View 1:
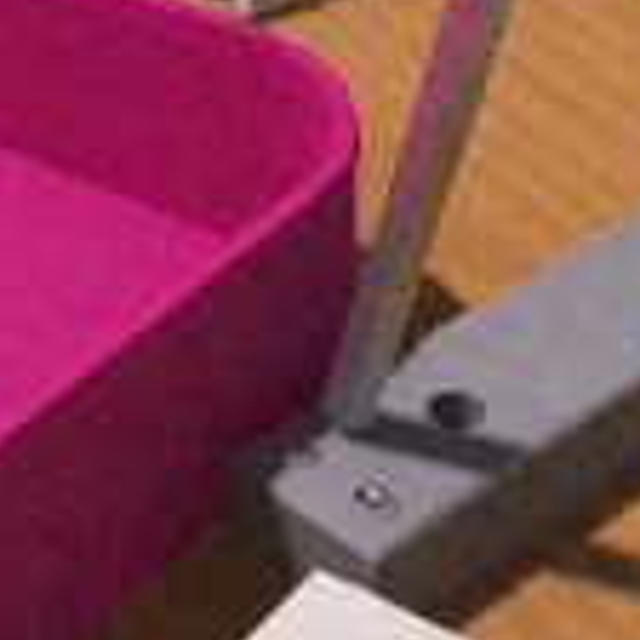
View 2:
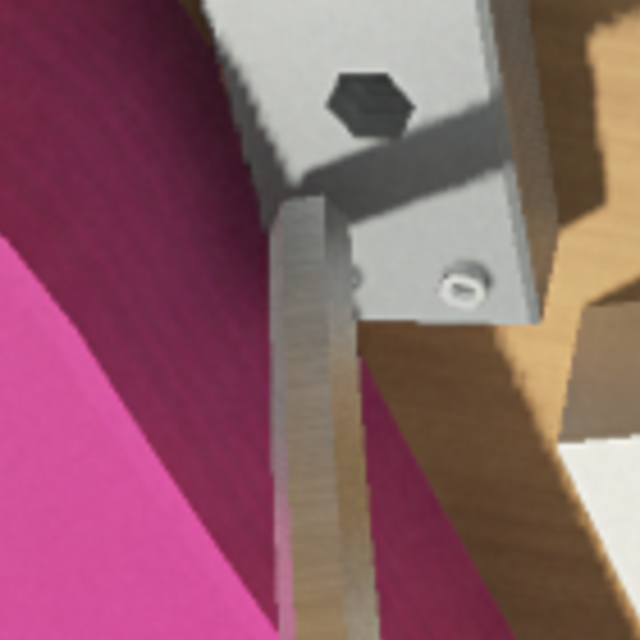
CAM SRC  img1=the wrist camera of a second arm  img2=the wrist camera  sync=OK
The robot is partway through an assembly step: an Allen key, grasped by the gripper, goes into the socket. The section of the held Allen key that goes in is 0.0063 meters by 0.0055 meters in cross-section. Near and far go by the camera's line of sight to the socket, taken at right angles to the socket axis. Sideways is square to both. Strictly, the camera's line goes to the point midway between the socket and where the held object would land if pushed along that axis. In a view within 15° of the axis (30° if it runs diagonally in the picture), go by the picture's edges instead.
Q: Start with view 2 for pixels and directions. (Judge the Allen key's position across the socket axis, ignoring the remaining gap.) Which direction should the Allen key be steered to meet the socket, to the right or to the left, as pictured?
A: It should be steered to the right.

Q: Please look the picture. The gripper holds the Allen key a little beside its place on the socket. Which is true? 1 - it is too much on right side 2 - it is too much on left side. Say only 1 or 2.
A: 2

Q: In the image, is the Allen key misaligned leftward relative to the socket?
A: Yes

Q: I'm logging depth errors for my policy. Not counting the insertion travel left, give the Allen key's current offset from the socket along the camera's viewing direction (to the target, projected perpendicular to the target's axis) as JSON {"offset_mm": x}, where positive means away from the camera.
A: {"offset_mm": 11.8}

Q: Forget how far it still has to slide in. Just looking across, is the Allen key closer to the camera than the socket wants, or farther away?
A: farther away

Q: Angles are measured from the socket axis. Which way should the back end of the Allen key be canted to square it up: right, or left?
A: It should be canted left.
